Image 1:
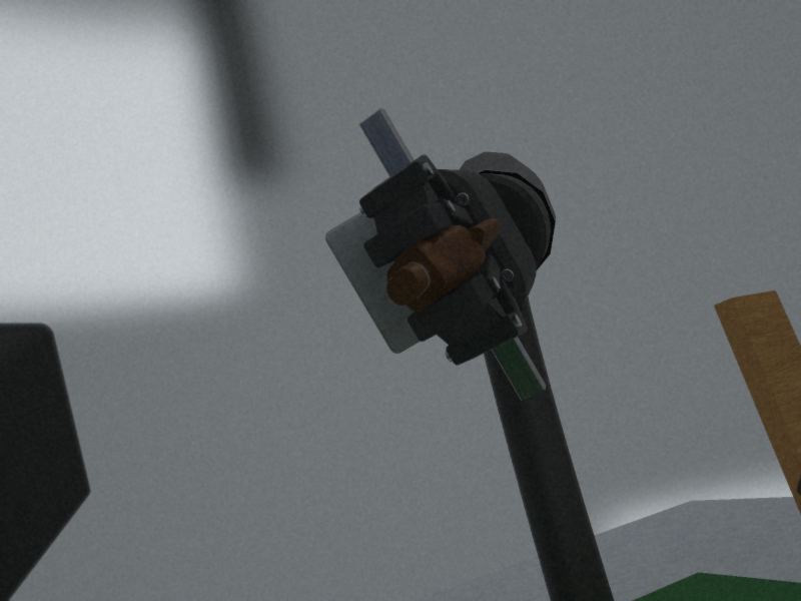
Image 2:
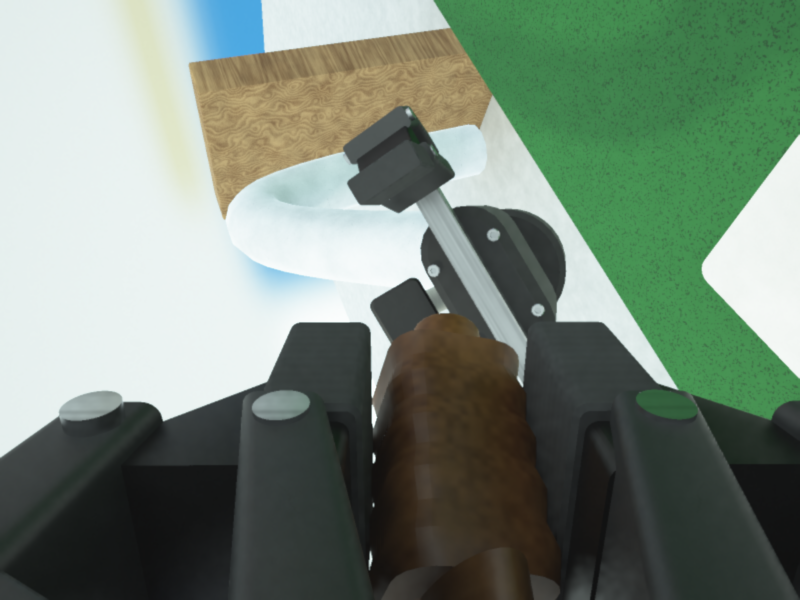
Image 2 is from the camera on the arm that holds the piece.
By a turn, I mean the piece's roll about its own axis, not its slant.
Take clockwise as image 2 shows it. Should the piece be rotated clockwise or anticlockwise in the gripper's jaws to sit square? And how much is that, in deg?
Anticlockwise, 13°
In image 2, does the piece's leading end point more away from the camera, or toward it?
Away
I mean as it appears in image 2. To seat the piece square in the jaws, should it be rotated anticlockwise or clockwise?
Anticlockwise
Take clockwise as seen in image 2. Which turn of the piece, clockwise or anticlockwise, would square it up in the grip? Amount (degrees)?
Anticlockwise, 13°
